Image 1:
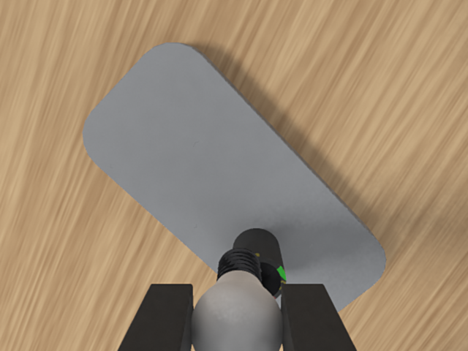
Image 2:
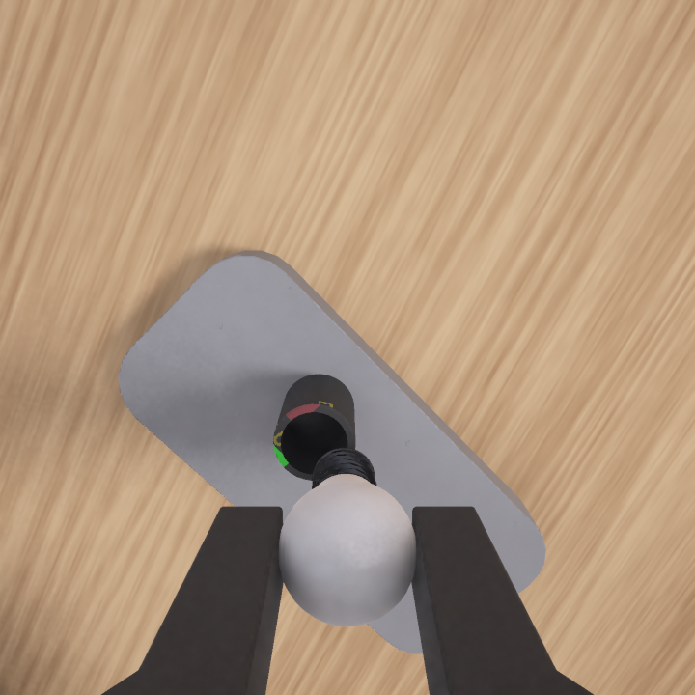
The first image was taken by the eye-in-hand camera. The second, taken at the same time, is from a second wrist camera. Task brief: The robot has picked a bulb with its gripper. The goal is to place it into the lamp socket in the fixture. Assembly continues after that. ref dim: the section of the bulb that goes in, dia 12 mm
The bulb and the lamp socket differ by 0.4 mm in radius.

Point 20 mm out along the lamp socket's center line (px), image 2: [307, 496]
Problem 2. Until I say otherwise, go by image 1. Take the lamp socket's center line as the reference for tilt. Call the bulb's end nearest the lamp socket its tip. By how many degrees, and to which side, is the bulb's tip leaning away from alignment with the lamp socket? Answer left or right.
1.6 degrees, right
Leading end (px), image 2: [343, 475]
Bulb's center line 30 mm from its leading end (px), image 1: [236, 343]
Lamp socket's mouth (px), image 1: [259, 281]
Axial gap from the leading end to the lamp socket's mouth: 1.2 mm
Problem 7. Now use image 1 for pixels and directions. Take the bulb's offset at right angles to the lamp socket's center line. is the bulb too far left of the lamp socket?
yes
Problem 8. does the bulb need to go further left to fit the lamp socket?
no
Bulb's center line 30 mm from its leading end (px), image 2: [348, 570]
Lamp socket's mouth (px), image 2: [314, 443]
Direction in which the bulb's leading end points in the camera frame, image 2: [-0.03, -0.23, 0.97]
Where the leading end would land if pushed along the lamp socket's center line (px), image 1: [239, 263]
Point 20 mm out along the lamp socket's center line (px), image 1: [263, 328]
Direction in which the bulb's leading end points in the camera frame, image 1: [0.03, -0.32, 0.95]
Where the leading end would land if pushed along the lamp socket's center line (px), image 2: [343, 472]
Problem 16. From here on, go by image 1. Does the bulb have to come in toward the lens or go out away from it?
out
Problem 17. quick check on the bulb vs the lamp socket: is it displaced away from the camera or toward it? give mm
toward the camera, 6.1 mm
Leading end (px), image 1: [239, 265]
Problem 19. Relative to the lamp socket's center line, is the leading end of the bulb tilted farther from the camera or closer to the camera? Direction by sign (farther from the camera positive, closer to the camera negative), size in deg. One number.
-1.3
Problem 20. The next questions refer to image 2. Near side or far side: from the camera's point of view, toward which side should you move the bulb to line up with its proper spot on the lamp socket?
Near side
